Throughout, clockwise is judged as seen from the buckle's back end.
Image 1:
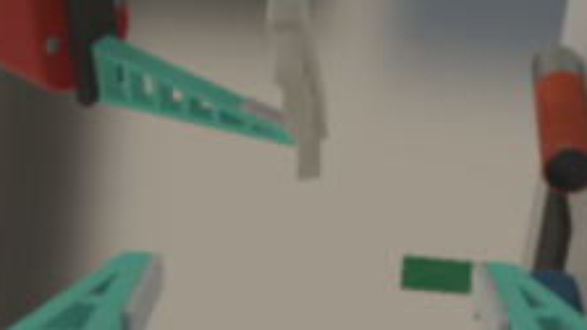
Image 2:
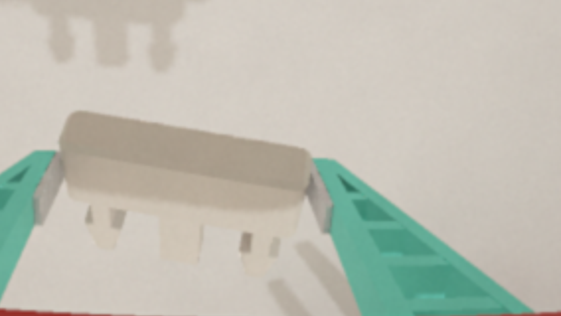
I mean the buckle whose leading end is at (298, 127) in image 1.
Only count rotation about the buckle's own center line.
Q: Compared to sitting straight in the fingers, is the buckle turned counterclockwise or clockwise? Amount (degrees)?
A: Clockwise, 10°
